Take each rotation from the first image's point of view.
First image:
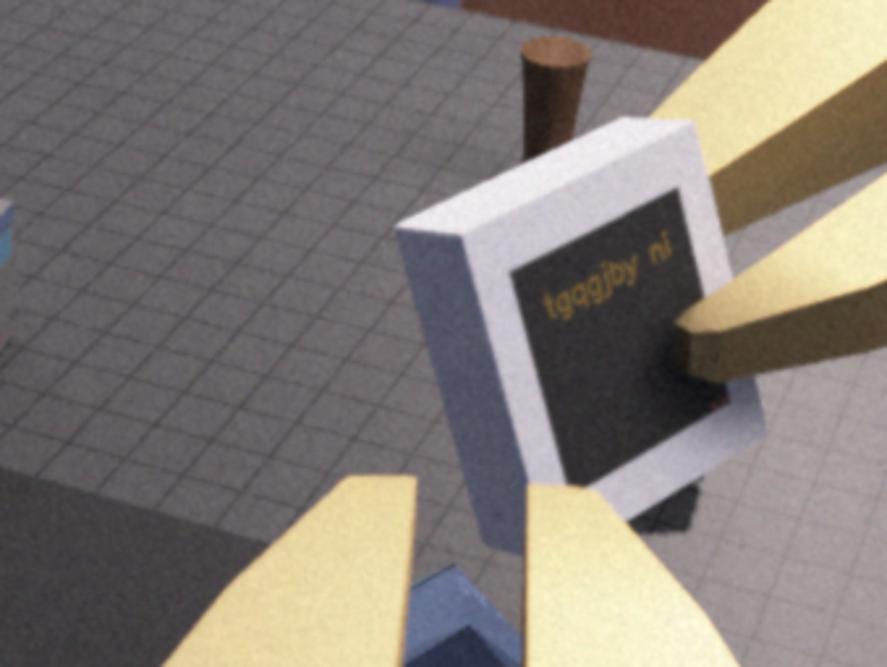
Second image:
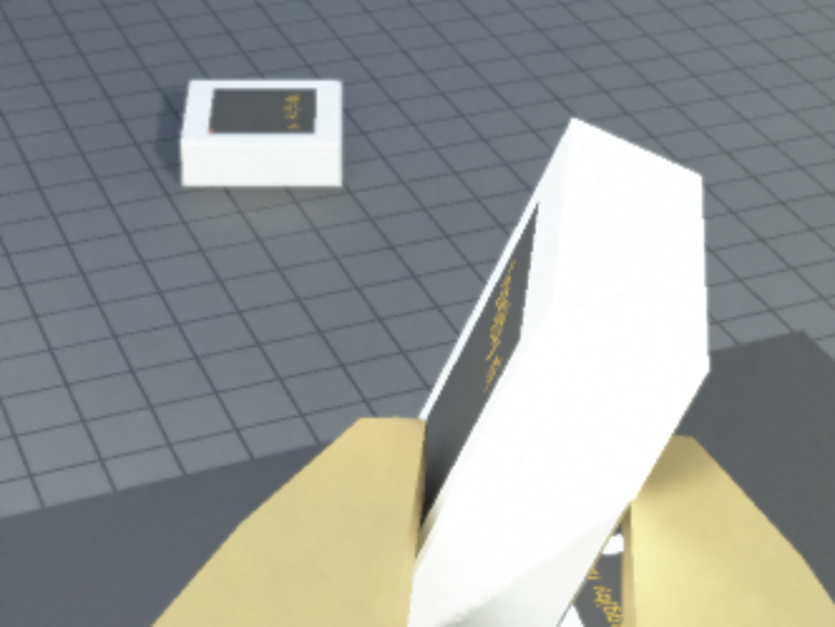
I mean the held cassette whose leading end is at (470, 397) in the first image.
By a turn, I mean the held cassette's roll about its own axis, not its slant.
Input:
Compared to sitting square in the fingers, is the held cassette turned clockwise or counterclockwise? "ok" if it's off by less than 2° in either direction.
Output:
counterclockwise

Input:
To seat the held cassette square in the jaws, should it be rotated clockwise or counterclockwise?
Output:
clockwise
